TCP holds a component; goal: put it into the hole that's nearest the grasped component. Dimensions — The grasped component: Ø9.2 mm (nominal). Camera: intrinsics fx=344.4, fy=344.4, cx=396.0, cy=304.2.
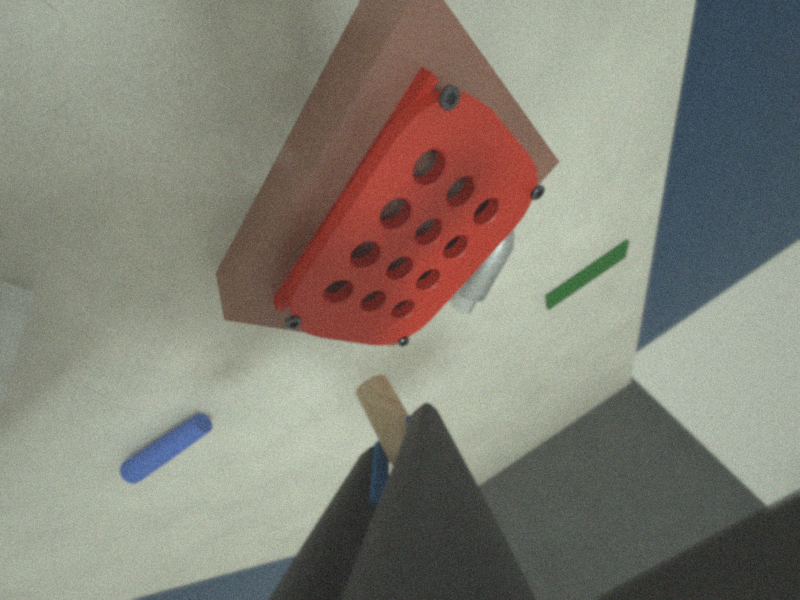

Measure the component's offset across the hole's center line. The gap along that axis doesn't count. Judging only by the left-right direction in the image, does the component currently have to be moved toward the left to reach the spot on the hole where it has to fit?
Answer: No

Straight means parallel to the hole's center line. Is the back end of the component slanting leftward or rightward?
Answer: It slants rightward.
